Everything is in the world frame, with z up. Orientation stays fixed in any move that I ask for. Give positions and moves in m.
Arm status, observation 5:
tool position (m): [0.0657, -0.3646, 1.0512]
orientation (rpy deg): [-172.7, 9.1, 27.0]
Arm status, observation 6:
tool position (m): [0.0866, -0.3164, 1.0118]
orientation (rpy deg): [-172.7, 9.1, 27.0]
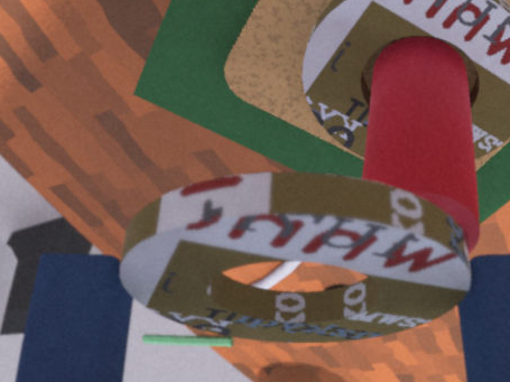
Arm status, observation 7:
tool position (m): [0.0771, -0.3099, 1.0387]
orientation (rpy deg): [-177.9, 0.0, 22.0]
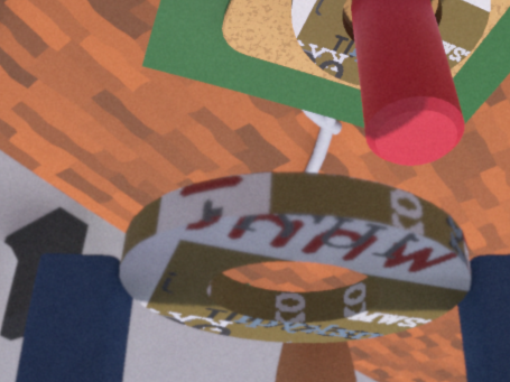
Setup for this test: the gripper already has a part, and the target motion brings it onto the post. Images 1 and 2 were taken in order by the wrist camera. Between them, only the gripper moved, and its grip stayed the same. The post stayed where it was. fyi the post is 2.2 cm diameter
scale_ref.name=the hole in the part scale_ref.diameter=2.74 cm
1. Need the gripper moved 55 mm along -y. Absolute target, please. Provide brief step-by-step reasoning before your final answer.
Now at [0.0771, -0.3099, 1.0387]
Move by [0.0000, -0.0550, 0.0000]
x: 0.0771 + 0.0000 = 0.0771
y: -0.3099 - 0.0550 = -0.3649
z: 1.0387 + 0.0000 = 1.0387
Final answer: [0.0771, -0.3649, 1.0387]
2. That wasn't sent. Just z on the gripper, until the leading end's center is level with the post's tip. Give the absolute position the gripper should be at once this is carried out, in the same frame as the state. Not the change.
[0.0771, -0.3099, 1.0023]
